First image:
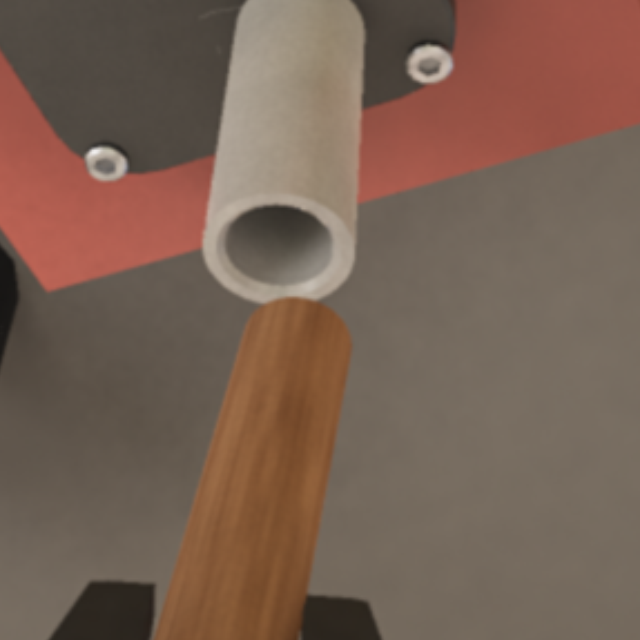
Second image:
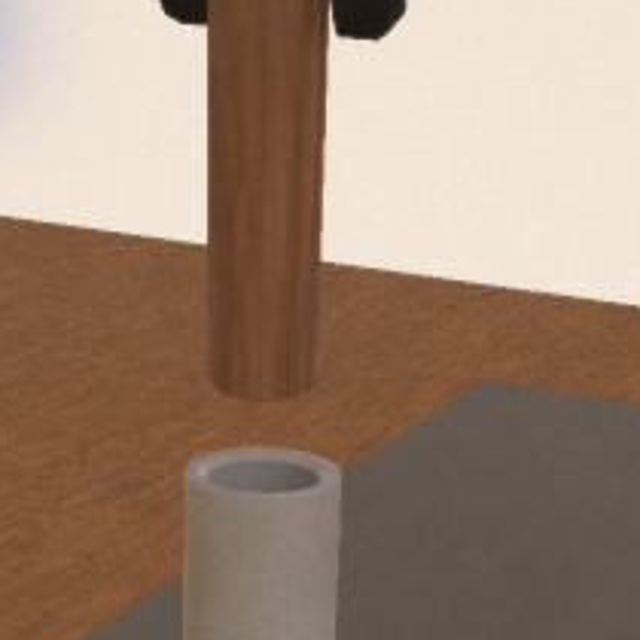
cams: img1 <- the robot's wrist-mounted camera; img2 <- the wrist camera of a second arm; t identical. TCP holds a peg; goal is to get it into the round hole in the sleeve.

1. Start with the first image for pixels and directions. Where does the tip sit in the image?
(297, 342)

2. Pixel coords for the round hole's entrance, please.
(278, 251)

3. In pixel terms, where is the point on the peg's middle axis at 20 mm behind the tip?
(271, 453)

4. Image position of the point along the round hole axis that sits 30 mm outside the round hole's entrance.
(258, 451)

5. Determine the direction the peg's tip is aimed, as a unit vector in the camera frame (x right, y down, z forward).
[0.13, -0.51, 0.85]

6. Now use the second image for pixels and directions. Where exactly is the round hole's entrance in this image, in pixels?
(263, 471)

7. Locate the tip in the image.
(262, 375)

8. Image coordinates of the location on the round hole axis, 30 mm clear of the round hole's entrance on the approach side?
(270, 205)

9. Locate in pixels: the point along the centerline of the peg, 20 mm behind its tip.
(265, 211)

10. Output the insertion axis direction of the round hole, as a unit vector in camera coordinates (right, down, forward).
[-0.04, 0.94, 0.35]

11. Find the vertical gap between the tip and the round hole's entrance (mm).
9.4

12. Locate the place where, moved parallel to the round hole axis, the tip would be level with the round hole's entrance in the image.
(260, 454)

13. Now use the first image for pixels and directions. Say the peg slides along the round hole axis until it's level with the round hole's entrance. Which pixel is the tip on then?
(302, 285)

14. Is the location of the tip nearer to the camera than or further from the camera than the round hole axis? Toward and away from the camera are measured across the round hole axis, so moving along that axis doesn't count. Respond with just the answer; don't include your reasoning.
further

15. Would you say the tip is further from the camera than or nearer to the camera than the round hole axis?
further

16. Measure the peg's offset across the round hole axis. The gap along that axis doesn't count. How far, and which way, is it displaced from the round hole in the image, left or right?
3.1 mm right

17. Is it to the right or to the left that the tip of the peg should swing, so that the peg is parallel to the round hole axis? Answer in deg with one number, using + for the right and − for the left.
-5

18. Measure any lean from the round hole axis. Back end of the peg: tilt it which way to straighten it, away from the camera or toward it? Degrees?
Away from the camera, 11°

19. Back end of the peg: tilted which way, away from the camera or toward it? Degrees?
Toward the camera, 11°

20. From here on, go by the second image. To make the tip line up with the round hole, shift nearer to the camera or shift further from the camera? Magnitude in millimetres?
6.0 mm nearer
